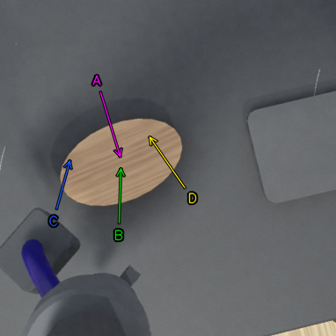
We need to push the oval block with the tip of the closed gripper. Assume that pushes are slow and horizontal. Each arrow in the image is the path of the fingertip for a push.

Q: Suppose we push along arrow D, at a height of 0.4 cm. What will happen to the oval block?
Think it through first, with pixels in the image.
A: The push goes from [184, 188] to [149, 137].
In the image, it goes mostly up.
The center of mass is at [121, 162].
The push's line passes right of the center of mass.
Pushing up, right of the center of mass, turns it counterclockwise.
Answer: It slides, and turns counterclockwise by about 30° (seen from above).
